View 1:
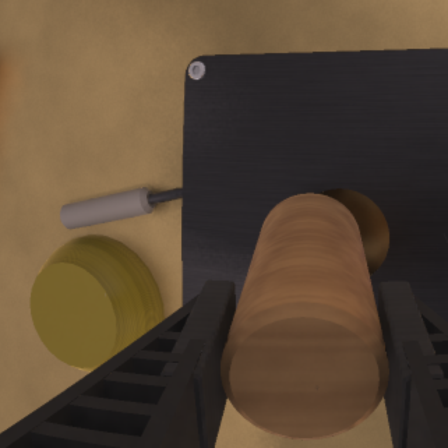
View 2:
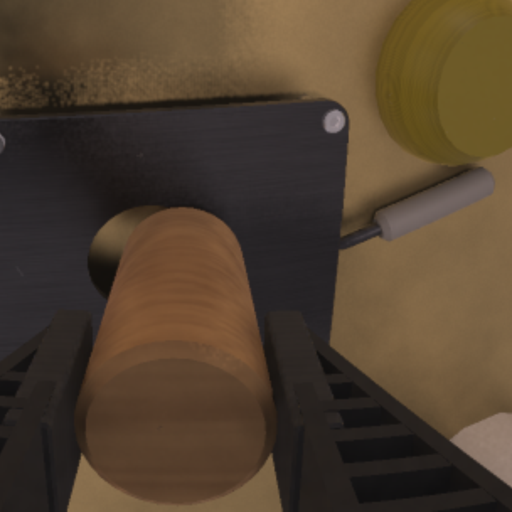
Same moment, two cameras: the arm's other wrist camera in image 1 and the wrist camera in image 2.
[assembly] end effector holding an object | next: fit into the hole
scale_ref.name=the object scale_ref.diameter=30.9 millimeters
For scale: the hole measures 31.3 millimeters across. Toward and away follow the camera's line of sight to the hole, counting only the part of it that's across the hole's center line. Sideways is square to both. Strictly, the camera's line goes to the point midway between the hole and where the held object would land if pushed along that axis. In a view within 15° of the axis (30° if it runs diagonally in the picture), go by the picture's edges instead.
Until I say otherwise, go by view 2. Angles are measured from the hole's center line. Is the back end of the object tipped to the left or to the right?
left
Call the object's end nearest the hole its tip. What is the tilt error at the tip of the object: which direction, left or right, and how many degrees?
Right, 10°
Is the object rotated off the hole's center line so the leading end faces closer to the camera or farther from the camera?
farther
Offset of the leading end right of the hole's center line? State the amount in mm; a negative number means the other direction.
8.0
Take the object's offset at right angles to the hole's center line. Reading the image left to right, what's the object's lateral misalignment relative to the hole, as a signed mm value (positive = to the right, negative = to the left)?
+8.0 mm
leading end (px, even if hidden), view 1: x=310, y=239
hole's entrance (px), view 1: x=340, y=237
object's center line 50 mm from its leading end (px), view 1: x=307, y=305
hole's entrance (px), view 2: x=147, y=259
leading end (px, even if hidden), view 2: x=182, y=262
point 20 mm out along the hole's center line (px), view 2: x=163, y=297
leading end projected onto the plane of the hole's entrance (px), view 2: x=178, y=255
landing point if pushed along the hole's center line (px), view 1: x=313, y=237
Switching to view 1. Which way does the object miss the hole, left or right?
left
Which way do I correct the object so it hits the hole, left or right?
right
